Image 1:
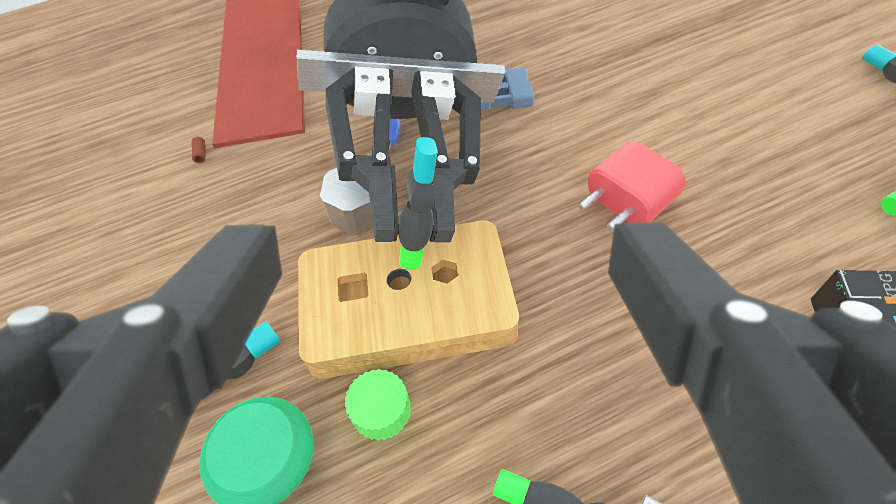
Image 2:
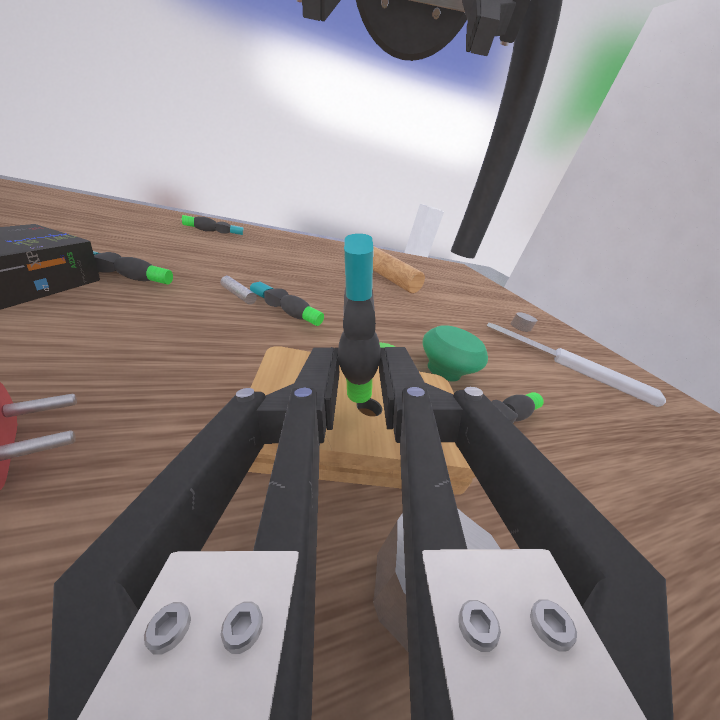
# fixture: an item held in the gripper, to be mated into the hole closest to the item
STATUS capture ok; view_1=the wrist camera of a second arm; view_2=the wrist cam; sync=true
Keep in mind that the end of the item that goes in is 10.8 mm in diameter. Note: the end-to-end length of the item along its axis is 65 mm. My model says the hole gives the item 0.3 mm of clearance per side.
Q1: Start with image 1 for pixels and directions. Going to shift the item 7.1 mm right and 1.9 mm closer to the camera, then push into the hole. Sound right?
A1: Not yet. That move goes the wrong way. Tilt the item's tail end 15° left and 10° closer to the camera, pivoting on its lower end. Move the item 7.1 mm left and 1.9 mm closer to the camera. Then slide it straight in.
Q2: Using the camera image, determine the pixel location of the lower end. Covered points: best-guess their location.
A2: (410, 262)
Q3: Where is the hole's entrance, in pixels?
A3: (398, 279)
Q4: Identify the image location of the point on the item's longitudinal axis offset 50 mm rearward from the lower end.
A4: (422, 176)
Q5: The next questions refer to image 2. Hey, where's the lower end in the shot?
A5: (359, 393)
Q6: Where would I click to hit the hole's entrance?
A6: (369, 406)
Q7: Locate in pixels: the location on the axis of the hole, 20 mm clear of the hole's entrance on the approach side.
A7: (381, 372)
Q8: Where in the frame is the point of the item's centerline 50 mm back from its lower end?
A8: (358, 292)
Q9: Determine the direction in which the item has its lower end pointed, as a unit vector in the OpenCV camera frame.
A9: [0.00, 0.70, 0.71]
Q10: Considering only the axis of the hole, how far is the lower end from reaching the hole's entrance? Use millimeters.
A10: 8.7 mm
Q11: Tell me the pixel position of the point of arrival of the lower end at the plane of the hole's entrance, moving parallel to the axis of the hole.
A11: (354, 408)
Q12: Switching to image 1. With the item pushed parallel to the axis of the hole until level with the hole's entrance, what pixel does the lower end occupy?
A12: (412, 272)
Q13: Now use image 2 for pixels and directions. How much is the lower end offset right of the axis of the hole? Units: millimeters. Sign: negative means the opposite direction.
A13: -6.0
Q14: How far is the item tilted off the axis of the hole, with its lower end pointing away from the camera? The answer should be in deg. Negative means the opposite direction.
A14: +15
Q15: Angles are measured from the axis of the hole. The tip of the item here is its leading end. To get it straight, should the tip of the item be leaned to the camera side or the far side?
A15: Lean it 15° to the camera side.
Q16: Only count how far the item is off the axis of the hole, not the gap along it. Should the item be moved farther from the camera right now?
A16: Yes
